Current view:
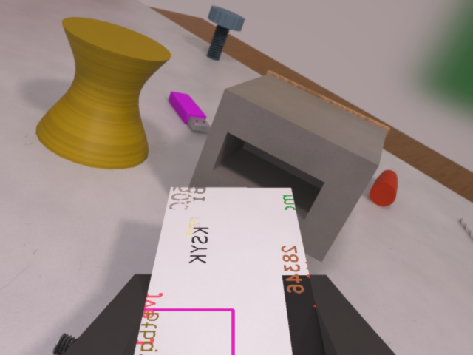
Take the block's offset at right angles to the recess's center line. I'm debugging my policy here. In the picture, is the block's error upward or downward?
Downward
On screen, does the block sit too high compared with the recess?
No
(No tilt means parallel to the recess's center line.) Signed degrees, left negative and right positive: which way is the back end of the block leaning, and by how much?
+21°
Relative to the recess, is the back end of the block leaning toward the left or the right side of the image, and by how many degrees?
Toward the right side, 21 degrees
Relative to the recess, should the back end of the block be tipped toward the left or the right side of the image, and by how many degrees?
Toward the left side, 21 degrees
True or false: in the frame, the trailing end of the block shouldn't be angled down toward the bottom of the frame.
True
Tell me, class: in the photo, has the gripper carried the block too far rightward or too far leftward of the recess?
It has carried it too far leftward.
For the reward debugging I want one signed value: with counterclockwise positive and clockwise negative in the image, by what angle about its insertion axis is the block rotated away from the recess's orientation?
19°
